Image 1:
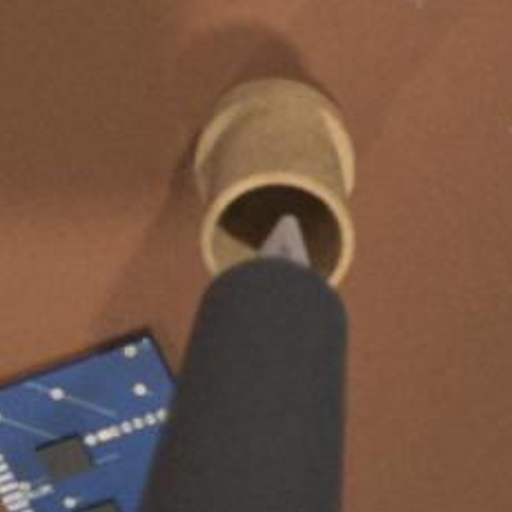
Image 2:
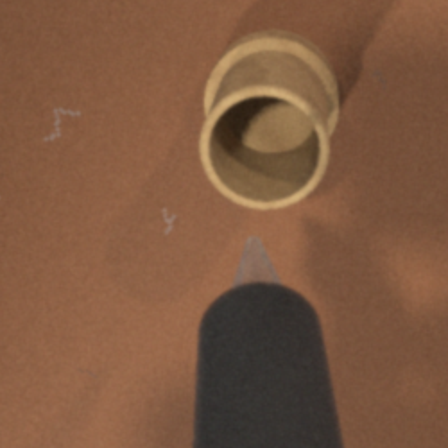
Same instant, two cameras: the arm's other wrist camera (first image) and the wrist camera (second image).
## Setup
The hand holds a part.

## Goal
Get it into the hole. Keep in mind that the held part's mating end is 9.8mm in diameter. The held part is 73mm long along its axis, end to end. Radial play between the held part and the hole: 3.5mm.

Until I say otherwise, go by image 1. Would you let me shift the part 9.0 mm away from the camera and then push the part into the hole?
No. Swing the part's tail end 5.0° right and 2.3° away from the camera, pivoting on its tip. Then make that move, and slide it straight in.
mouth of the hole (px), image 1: [277, 244]
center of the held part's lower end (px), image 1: [288, 223]
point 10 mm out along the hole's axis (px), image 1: [278, 280]
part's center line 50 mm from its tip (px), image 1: [245, 484]
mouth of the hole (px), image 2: [264, 149]
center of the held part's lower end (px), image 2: [253, 242]
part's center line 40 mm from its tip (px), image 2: [265, 413]
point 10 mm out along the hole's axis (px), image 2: [260, 172]
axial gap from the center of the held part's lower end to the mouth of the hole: 13.7 mm
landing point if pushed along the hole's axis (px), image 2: [259, 206]
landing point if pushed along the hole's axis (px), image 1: [285, 178]
